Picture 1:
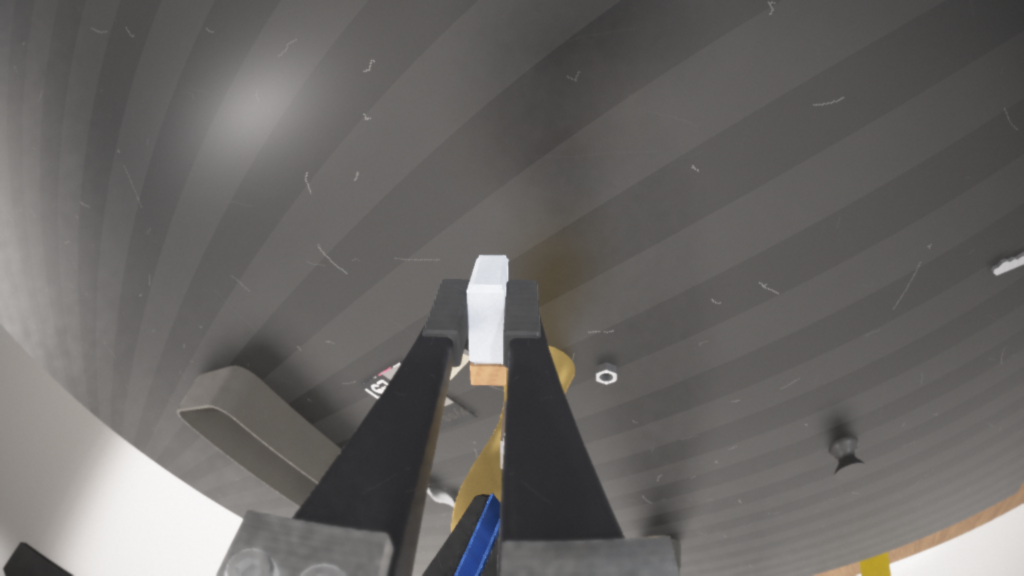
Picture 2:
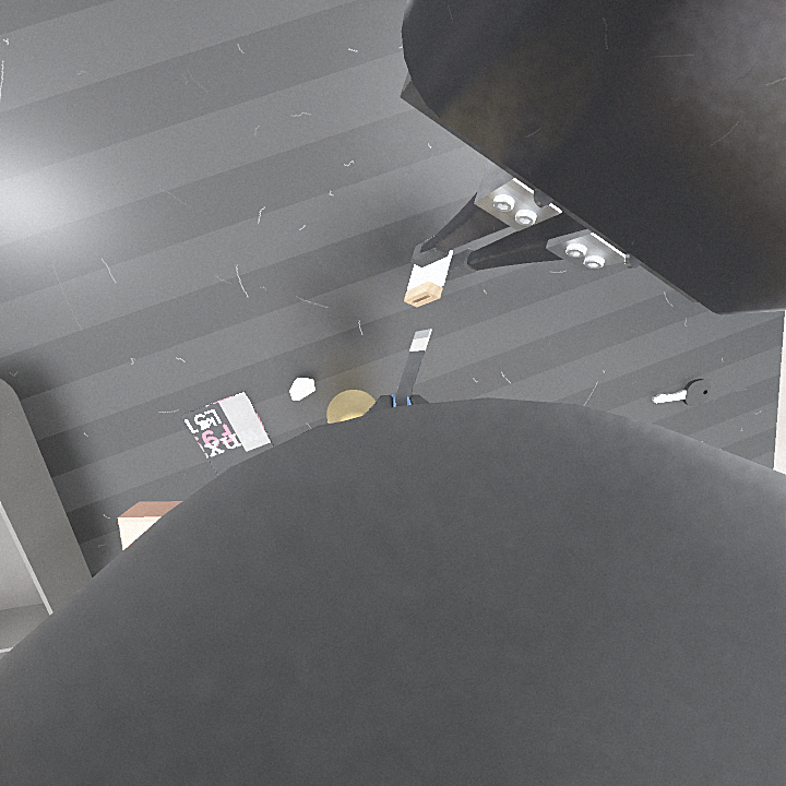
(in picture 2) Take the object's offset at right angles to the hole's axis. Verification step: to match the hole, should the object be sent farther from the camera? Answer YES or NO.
YES
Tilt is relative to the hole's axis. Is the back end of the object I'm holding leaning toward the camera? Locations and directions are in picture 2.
No.
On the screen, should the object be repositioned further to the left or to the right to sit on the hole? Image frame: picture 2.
It should be repositioned further to the left.
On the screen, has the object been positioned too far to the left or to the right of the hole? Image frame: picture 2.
It has been positioned too far to the right.
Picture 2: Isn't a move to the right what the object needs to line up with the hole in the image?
No
